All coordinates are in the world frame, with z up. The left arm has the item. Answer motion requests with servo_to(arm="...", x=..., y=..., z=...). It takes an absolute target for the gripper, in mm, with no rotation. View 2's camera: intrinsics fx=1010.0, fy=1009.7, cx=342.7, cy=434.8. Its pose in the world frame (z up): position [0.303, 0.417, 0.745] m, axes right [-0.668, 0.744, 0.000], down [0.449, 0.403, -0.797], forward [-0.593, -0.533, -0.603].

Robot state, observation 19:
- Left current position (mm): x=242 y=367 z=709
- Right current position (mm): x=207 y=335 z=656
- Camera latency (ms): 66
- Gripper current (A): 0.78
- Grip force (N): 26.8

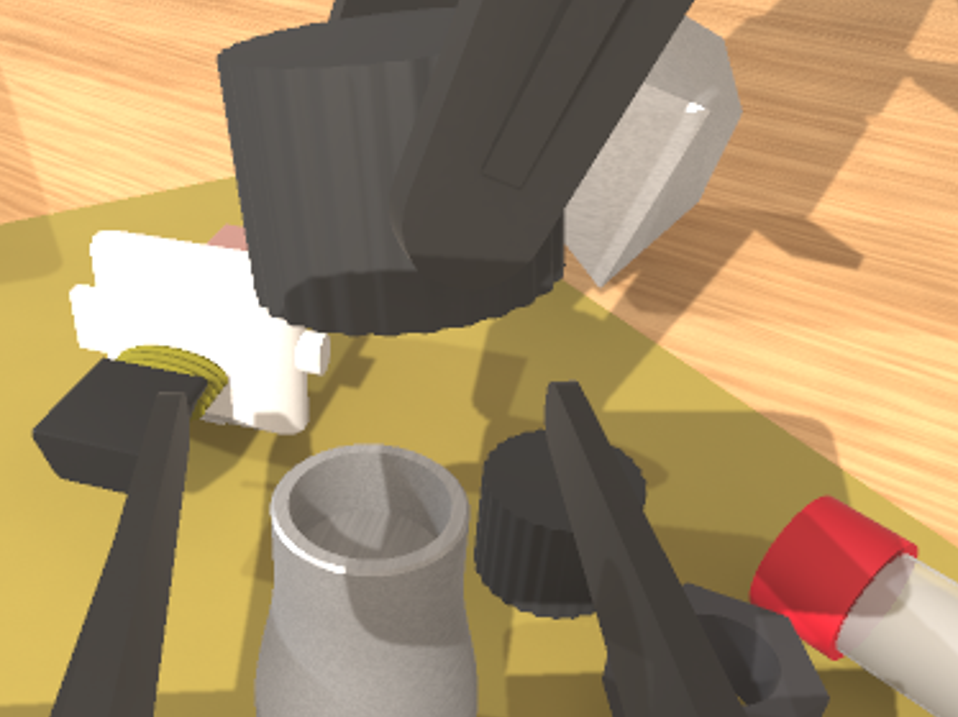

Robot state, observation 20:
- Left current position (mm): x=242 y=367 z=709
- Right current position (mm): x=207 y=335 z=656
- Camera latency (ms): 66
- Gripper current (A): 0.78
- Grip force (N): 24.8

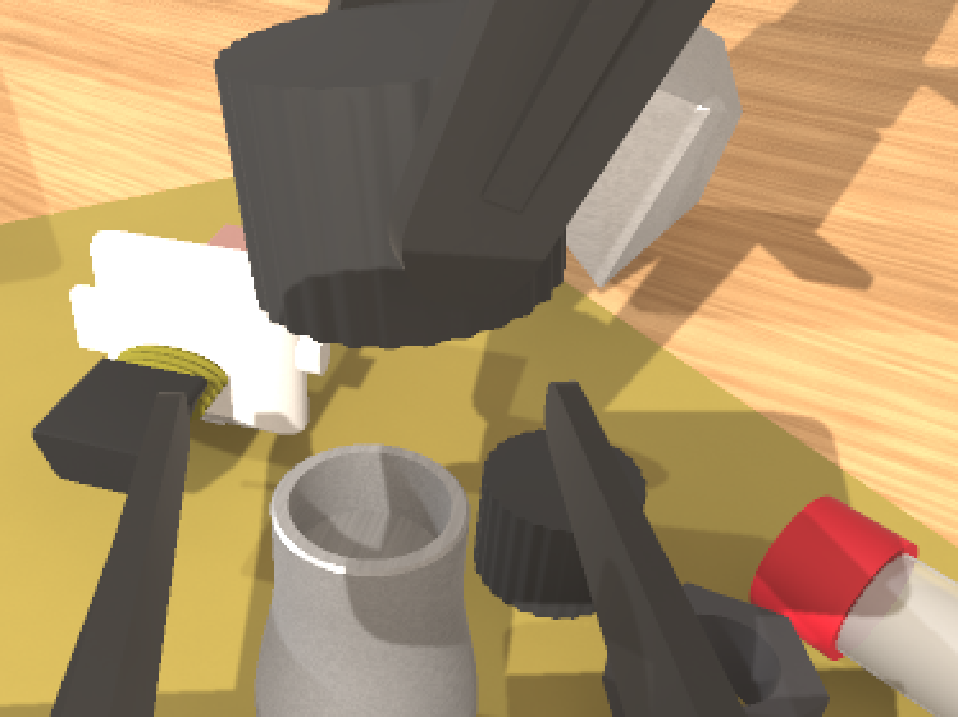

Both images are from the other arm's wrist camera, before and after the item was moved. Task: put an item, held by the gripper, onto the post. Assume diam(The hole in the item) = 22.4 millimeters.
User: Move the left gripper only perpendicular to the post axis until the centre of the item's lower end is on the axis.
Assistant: servo_to(arm="left", x=239, y=361, z=709)
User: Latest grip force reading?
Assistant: 24.8 N
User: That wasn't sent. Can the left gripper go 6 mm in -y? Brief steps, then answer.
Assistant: Now at x=242 y=367 z=709
Move by x=0 y=-6 z=0
x: 242 + 0 = 242
y: 367 - 6 = 361
z: 709 + 0 = 709
=> servo_to(arm="left", x=242, y=361, z=709)
